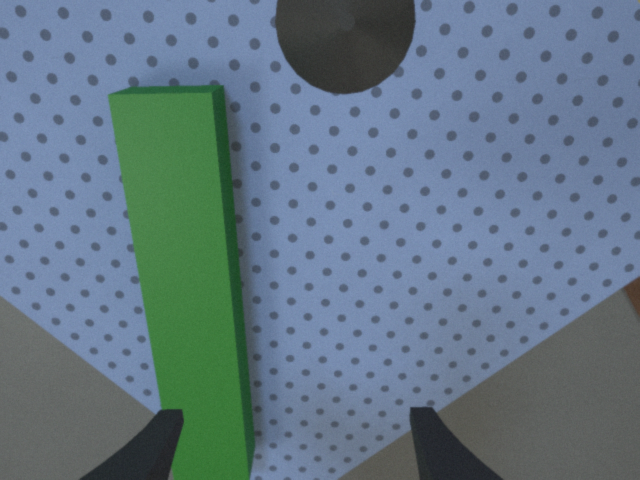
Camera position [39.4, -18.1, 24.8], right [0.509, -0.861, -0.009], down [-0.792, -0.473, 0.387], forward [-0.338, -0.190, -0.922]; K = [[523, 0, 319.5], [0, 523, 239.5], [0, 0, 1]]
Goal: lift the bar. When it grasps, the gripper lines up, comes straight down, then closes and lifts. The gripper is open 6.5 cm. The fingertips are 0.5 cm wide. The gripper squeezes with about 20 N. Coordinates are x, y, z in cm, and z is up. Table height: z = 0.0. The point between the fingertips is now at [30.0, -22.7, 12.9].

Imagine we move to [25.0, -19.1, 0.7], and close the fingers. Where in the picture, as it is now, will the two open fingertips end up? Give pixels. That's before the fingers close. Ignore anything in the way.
[137, 288] and [261, 286]

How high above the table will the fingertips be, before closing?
0.7 cm

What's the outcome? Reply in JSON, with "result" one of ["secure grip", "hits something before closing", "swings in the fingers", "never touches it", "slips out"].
{"result": "secure grip"}

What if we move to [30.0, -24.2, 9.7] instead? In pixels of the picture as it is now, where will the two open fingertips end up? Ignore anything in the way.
[243, 367] and [429, 365]

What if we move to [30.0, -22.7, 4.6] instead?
[230, 282] and [381, 280]

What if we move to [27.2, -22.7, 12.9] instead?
[143, 478] and [356, 477]

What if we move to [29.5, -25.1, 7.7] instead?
[266, 355] and [432, 353]
